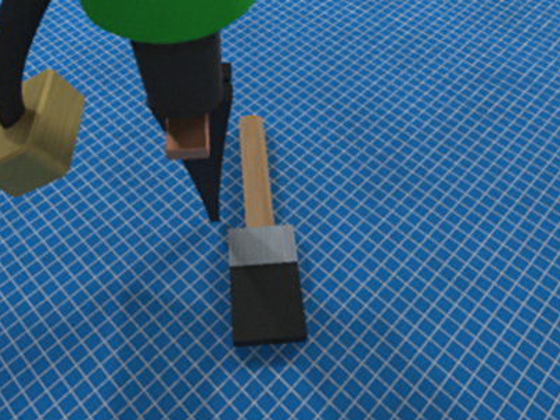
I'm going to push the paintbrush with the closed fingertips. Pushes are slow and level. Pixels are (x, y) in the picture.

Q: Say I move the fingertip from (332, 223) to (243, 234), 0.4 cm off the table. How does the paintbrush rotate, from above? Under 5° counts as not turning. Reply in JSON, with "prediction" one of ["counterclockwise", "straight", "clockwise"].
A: {"prediction": "straight"}
